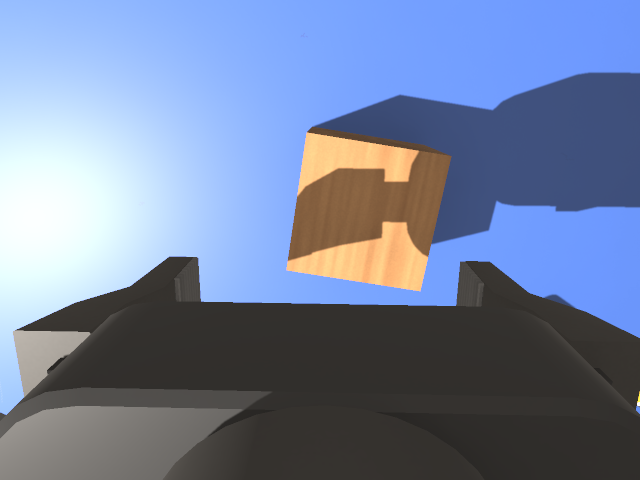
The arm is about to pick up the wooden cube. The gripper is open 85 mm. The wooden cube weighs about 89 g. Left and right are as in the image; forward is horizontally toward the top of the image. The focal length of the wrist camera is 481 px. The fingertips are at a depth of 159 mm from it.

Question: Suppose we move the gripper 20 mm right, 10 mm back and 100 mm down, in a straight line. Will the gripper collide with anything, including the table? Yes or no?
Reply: Yes

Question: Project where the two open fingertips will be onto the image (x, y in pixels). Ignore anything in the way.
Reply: [287, 235] and [446, 237]

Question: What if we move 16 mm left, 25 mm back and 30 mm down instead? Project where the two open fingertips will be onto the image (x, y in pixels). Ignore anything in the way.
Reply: [184, 315] and [394, 319]

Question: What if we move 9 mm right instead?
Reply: [227, 283] and [485, 287]

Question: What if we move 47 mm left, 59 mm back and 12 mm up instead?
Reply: [65, 456] and [312, 461]

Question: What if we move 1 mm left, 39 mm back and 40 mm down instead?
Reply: [227, 335] and [423, 339]

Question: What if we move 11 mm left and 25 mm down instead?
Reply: [188, 259] and [411, 262]

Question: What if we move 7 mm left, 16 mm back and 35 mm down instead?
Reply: [208, 289] and [415, 292]

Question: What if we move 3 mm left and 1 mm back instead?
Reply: [192, 285] and [449, 289]
